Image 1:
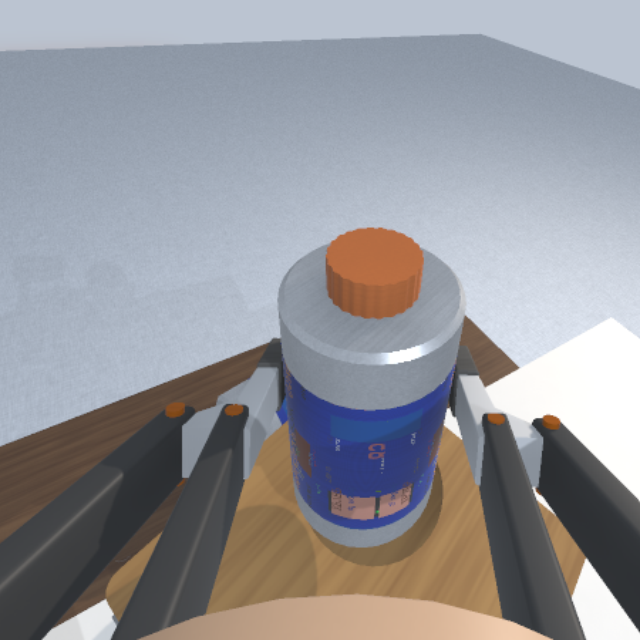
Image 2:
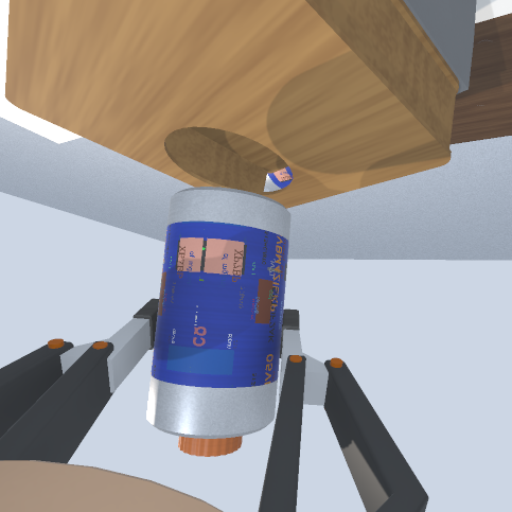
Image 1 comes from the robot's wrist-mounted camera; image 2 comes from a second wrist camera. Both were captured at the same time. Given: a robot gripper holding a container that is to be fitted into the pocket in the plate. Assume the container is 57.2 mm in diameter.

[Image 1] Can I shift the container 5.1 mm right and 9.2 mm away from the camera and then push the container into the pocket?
No. Swing the container's tail end 6 deg right and 3 deg towards the camera, pivoting on its leading end. Then make that move, and slide it straight in.
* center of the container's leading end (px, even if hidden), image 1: x=363, y=472
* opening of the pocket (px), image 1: x=373, y=481
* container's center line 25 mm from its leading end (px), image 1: x=365, y=435
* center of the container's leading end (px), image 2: x=233, y=207
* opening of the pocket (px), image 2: x=230, y=166
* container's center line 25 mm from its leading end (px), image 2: x=228, y=257
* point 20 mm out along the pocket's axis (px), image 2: x=223, y=202
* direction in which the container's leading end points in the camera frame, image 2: [0.08, -0.99, 0.07]
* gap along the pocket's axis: 23.9 mm
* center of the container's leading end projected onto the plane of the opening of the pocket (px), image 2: x=242, y=162
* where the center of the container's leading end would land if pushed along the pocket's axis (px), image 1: x=357, y=498

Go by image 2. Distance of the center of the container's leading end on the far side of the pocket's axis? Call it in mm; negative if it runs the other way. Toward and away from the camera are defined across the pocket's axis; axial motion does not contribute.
-9.1

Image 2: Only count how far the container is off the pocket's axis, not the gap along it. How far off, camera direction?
9.1 mm too close to the camera.
